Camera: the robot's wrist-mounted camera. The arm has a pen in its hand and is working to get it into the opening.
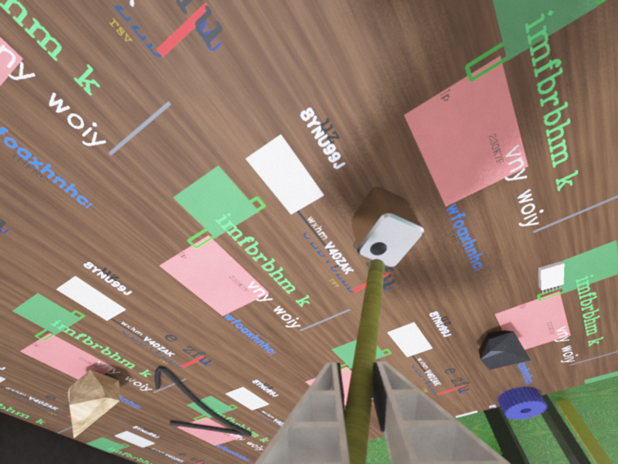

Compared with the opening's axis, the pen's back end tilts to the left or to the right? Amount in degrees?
13° left
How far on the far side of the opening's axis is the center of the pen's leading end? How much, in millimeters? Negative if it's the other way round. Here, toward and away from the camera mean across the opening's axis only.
-1.3
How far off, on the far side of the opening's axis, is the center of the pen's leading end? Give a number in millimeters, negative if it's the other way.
-1.3
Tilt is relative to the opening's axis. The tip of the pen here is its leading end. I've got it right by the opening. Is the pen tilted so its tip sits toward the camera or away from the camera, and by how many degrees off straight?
Tip away from the camera, 9°
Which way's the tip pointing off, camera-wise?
Away from the camera.
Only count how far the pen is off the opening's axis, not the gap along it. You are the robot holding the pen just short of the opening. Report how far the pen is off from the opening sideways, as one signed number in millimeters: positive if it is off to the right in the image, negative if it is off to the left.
-3.2 mm
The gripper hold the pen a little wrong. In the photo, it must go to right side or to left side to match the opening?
Right side
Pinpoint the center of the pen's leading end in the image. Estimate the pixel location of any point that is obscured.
(377, 264)
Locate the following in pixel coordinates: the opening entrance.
(378, 248)
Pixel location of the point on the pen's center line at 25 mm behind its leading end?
(373, 293)
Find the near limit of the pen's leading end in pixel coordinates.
(375, 259)
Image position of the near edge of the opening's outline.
(376, 242)
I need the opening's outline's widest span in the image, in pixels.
17
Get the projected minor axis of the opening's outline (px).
13
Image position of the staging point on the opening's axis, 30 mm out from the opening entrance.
(389, 284)
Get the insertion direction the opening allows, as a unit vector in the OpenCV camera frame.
[0.00, -0.57, 0.82]
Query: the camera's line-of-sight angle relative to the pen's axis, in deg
36
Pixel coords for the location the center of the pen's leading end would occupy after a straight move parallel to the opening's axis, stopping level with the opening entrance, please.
(372, 248)
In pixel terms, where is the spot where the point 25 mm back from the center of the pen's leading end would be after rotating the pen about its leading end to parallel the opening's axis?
(386, 297)
